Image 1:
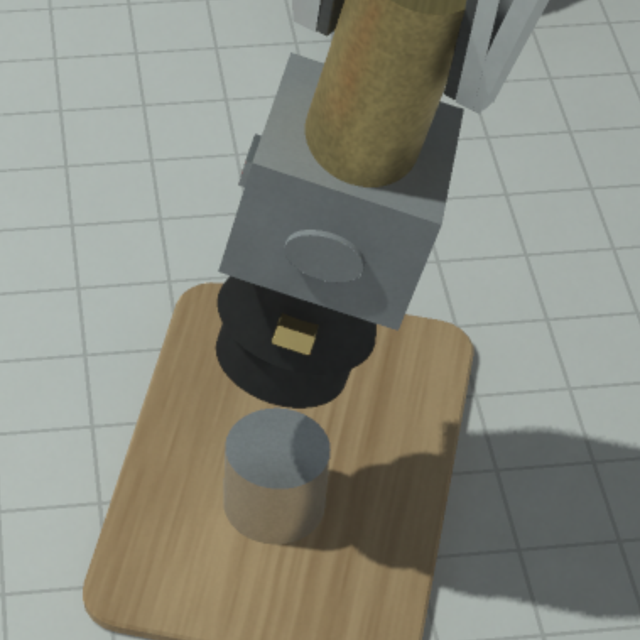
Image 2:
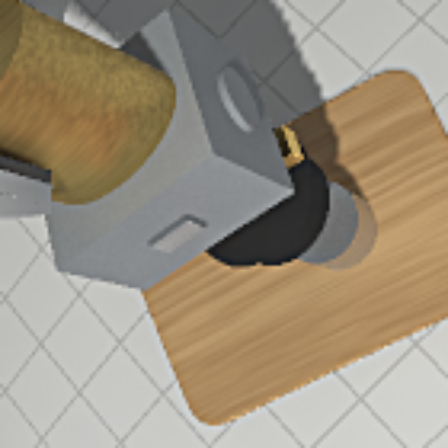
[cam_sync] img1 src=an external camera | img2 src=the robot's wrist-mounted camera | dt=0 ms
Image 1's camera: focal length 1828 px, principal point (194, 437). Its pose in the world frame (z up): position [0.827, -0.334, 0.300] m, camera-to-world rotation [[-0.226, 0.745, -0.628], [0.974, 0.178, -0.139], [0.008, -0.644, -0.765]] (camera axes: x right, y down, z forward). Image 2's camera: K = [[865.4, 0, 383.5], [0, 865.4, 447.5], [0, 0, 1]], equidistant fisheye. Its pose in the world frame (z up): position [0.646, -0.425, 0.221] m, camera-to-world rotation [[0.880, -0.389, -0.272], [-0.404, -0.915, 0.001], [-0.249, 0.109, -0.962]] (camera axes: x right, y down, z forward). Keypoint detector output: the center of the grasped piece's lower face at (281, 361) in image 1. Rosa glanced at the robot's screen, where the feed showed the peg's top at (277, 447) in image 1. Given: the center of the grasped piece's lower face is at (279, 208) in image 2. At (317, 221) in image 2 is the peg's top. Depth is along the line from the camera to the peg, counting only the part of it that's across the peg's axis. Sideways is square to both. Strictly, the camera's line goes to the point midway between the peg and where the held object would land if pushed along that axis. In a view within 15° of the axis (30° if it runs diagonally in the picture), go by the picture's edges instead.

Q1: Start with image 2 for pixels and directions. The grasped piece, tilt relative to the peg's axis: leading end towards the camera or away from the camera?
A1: Towards
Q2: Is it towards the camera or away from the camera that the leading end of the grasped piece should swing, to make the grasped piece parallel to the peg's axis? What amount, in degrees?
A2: 14.4 degrees away
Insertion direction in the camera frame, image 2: [0.25, -0.11, 0.96]
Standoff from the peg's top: 24.7 mm
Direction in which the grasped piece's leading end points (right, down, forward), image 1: [-0.23, 0.71, 0.67]
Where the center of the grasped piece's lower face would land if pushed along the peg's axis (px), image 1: (275, 445)
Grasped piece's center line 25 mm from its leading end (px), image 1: (318, 259)
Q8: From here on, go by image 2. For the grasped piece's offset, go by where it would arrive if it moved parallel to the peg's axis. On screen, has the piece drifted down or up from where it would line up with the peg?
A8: Down
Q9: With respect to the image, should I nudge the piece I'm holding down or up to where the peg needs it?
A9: up
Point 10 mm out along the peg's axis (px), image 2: (303, 215)
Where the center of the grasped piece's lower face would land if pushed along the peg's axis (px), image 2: (316, 223)
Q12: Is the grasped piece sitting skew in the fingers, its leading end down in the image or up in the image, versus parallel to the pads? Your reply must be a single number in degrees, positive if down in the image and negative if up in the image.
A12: 4.2
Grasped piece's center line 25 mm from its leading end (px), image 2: (208, 178)
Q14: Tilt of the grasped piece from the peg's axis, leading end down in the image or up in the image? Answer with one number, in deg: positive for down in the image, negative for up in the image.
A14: 0.4
